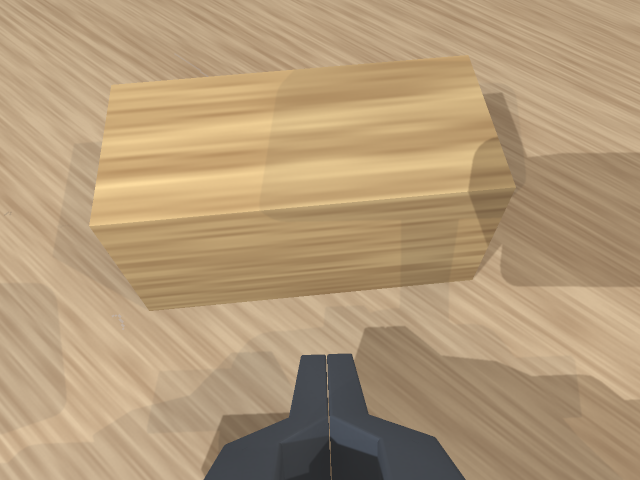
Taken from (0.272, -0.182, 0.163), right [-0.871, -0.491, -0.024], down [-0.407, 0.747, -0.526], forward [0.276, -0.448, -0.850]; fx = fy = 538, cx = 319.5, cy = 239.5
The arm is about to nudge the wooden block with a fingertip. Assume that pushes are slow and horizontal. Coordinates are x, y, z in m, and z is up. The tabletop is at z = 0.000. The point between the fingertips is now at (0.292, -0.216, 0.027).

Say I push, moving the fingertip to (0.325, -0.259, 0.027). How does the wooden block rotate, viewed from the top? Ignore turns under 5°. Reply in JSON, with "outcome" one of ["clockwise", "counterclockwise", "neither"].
{"outcome": "neither"}

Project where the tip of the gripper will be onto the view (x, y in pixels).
(303, 214)

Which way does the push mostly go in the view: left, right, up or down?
up
